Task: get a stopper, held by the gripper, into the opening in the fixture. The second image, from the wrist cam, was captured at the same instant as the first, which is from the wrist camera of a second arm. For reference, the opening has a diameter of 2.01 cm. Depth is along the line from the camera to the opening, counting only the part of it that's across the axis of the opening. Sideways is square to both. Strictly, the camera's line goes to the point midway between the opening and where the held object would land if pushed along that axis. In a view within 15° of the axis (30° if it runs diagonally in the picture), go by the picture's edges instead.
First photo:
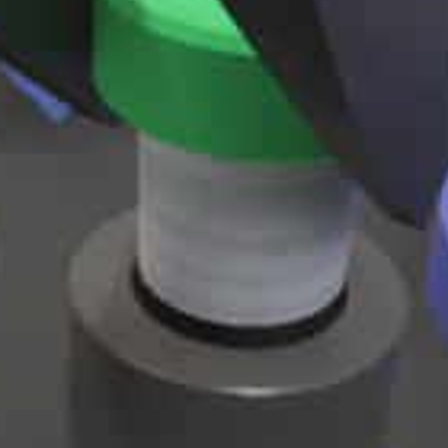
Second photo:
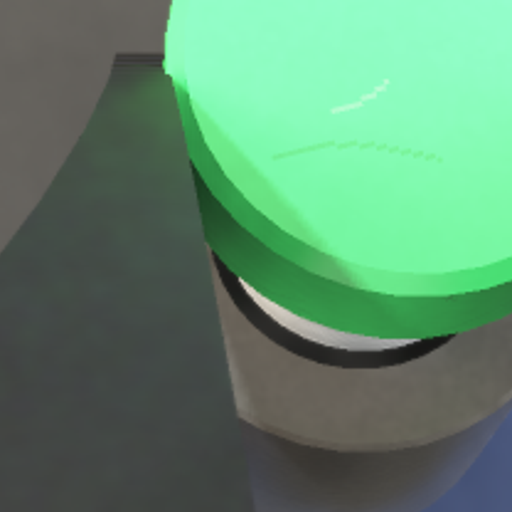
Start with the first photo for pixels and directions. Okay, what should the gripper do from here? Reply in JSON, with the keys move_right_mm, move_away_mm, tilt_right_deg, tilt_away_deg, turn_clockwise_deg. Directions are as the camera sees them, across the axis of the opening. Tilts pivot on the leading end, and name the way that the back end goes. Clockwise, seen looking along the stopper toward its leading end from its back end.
{"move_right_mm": -0.1, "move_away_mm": 0.0, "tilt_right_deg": 0, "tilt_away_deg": 0, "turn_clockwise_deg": 0}
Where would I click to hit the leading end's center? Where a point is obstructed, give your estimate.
(241, 262)
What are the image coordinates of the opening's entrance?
(238, 281)
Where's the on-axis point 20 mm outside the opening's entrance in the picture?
(258, 88)
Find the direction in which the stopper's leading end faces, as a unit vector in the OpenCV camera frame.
[-0.04, 0.82, 0.57]
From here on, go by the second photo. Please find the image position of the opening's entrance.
(355, 225)
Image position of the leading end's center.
(360, 214)
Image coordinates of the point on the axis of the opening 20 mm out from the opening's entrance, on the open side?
(392, 121)
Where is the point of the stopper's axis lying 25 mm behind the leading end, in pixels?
(405, 77)
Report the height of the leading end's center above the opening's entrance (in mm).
2.1 mm
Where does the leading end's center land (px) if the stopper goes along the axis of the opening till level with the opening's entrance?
(356, 224)
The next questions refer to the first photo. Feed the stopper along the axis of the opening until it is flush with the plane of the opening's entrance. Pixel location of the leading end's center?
(239, 281)
